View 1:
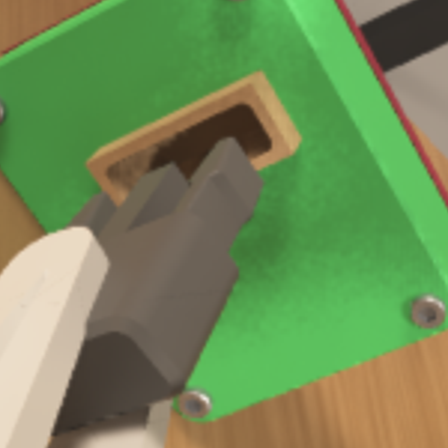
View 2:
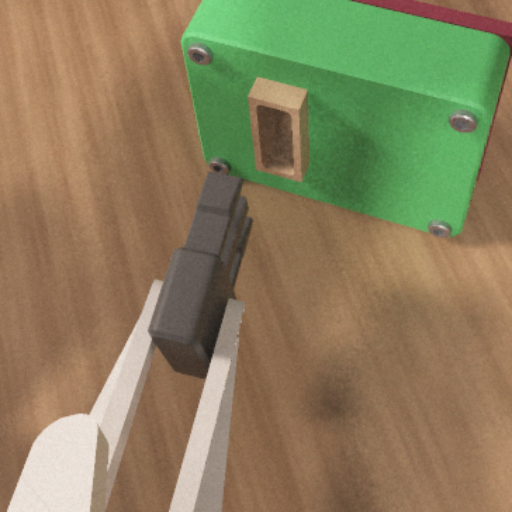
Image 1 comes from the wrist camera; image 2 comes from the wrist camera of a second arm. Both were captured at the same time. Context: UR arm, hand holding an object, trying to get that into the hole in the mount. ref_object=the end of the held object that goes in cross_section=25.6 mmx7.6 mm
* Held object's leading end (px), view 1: (176, 190)
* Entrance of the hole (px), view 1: (187, 158)
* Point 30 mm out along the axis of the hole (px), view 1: (112, 254)
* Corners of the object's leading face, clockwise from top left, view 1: (90, 196), (232, 135), (265, 184), (125, 240)
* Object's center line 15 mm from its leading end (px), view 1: (129, 261)
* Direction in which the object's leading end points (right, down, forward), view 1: [0.13, -0.53, 0.84]
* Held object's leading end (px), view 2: (231, 197)
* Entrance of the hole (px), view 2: (276, 141)
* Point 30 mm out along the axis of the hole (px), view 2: (229, 246)
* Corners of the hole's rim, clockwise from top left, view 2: (255, 103), (291, 113), (294, 176), (262, 167)
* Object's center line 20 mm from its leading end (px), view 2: (206, 282)
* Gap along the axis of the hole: 22 mm
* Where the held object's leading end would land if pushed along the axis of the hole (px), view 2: (266, 120)
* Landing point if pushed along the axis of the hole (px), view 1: (224, 127)
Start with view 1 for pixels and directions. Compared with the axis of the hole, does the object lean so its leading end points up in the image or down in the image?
Up
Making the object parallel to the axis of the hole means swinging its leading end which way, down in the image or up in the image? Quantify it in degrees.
8° down
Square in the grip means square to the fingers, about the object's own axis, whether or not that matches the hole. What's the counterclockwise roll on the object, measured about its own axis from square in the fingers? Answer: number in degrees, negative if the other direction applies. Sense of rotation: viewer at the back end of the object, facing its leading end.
+10
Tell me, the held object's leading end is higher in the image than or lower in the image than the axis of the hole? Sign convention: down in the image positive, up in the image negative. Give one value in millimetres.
-5
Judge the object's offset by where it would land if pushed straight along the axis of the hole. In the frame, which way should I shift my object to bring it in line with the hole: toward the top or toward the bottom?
bottom
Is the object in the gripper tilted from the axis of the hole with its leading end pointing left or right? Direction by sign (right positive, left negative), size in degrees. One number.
+3
